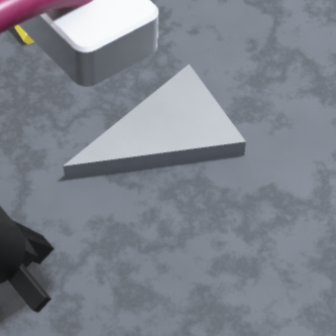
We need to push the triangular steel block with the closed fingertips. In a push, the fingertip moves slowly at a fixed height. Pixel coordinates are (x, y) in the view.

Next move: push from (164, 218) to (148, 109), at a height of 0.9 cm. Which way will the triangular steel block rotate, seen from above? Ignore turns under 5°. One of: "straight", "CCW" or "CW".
CW
